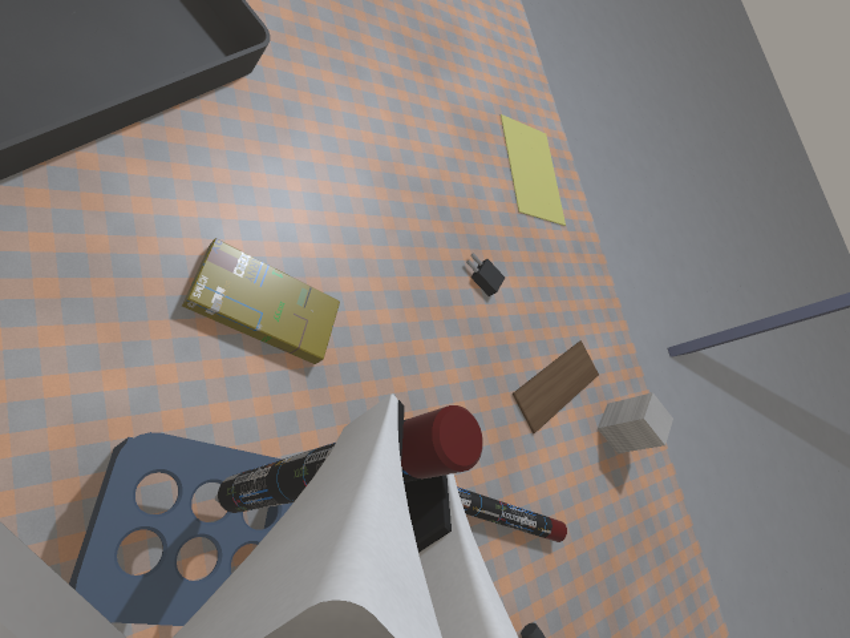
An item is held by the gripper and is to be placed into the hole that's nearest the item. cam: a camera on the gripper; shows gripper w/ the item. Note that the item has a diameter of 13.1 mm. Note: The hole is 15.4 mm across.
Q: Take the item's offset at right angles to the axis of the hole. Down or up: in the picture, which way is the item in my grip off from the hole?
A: up
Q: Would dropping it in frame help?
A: Yes
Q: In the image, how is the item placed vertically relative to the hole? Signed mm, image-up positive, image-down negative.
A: +0.9 mm
